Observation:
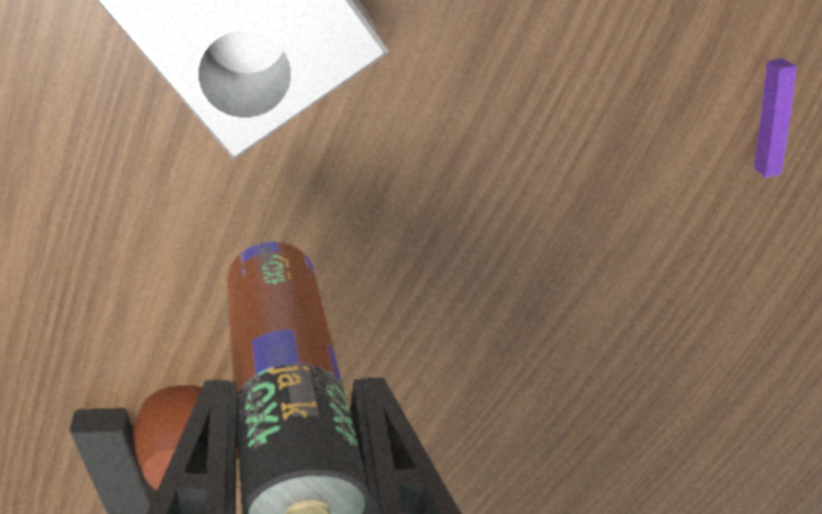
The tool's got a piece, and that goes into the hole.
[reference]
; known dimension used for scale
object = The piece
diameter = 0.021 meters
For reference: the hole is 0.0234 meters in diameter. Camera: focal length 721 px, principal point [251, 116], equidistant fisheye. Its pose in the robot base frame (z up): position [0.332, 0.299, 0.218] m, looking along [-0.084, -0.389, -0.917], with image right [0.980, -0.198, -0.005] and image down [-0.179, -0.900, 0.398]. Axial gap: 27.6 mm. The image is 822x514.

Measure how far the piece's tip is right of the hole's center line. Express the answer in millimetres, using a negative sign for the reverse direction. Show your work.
Tip at [270, 278], hole at [244, 75]
Gap along the axis ≈ 27.6 mm
Pushed straight in, it lands at [268, 218]
Its miss has a component of 23.9 px right
Scale that way ≈ 3.87 px/mm
Offset = 23.9 / 3.87 = 6.2 mm
=> 6.2

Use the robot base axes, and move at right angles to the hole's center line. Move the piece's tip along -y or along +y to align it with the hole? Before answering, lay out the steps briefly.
Move right ≈ -6.2 mm, along [0.98, -0.19, 0.00]
Move farther from the camera ≈ -41.3 mm, along [-0.19, -0.98, 0.00]
y: -6.2 × -0.19 + -41.3 × -0.98 = 41.7 mm
=> +y

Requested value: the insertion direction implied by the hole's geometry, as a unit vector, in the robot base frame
[0.00, 0.00, -1.00]

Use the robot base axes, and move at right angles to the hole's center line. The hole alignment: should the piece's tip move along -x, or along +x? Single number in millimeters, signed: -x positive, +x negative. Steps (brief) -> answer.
Move right ≈ -6.2 mm, along [0.98, -0.19, 0.00]
Move farther from the camera ≈ -41.3 mm, along [-0.19, -0.98, 0.00]
x: -6.2 × 0.98 + -41.3 × -0.19 = 1.8 mm
=> -1.8

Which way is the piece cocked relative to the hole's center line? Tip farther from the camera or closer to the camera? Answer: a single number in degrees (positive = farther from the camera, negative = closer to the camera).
2

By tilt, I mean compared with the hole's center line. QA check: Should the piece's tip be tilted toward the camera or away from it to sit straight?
The tip should be tilted 2° toward the camera.

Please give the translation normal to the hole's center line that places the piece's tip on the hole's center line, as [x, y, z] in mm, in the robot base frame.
[1.8, 41.7, 0.0]

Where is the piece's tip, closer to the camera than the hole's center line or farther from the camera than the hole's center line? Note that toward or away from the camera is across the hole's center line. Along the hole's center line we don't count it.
farther

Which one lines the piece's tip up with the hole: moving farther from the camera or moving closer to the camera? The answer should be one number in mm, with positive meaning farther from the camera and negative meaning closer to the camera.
-41.3
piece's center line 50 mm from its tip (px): [293, 427]
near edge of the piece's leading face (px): [270, 240]
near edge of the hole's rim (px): [244, 29]
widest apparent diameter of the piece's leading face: 88 px
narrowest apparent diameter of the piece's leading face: 71 px
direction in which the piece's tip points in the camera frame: [-0.06, -0.36, 0.93]
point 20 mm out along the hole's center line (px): [243, 106]
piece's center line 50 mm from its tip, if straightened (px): [275, 435]
